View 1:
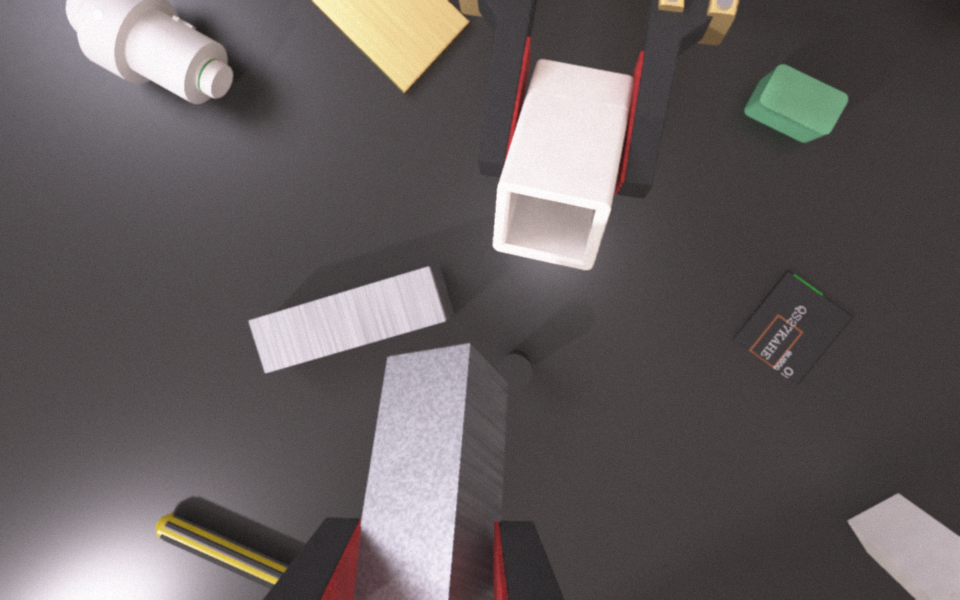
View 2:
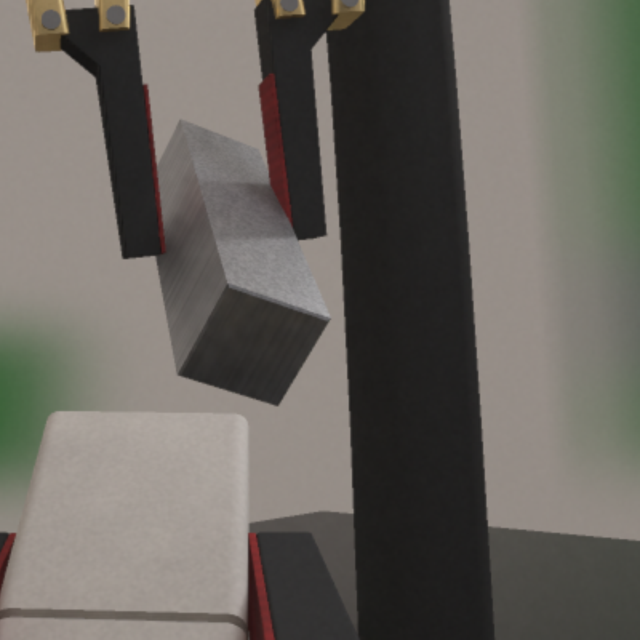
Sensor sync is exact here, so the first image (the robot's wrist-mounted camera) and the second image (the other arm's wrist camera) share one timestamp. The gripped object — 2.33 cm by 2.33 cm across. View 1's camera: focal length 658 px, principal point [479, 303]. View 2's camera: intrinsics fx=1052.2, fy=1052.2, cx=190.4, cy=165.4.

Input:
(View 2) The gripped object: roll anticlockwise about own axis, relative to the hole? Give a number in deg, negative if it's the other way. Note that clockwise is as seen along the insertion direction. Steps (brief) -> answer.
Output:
Across its tip, its midline runs from [204, 332] to [302, 364]
Matched to the hole, that would run from [199, 353] to [308, 343]
So it's rolled about 27° anticlockwise
Answer: 27
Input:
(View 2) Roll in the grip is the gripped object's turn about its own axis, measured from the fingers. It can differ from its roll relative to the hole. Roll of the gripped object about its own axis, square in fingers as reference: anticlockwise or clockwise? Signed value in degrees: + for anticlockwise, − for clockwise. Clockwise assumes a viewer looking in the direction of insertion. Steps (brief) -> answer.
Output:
Across its tip, its midline runs from [204, 332] to [302, 364]
Square in the fingers, that would run from [199, 353] to [308, 343]
So it's rolled about 26° anticlockwise
Answer: 26
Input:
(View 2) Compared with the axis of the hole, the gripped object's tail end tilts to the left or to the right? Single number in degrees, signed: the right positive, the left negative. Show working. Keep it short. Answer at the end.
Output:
Tip at [254, 348]
50 mm back along its center line: [217, 226]
If it were straight, that would be at [254, 225]
The difference has a component of 36.3 px to the left
At about 4.13 px/mm, that's 36.3 / 4.13 = 8.8 mm
Its tail end leans asin(8.8 / 50) = 10° that way, so its tip points to the right
Answer: -10
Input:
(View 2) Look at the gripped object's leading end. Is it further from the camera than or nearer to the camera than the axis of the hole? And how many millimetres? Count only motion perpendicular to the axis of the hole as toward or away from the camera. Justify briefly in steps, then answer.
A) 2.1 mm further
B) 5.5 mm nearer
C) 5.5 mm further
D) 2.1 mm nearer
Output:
View 2: tip at [254, 348], hole at [151, 488]
View 1: tip at [449, 368], hole at [547, 229]
Let g be the gap along the axis, d the offset away from view 2's camera, and s the offset to the right in view 2
s ≈ 16.7 mm
In view 2 it looks 28.9 mm out along the axis: 0.69 g - 0.73 d + 0.05 s = 28.9
In view 1 it looks 40.7 mm out along the axis: 0.78 g + 0.62 d + 0.06 s = 40.7
Solving: g = 46.5 mm, d = 5.5 mm
Answer: C
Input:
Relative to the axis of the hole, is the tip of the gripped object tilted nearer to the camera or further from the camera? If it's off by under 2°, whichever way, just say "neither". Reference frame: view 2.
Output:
neither
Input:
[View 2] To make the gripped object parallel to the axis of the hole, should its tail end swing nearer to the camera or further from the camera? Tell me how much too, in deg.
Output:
0°
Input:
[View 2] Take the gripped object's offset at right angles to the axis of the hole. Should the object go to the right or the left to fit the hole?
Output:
It should go to the left.
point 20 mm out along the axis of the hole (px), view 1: [533, 286]
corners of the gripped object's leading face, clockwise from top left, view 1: [390, 355], [469, 342], [505, 381], [432, 391]
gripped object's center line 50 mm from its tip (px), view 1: [428, 573]
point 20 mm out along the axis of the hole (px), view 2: [161, 406]
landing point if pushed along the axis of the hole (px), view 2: [254, 521]
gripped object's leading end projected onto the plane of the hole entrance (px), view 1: [491, 231]
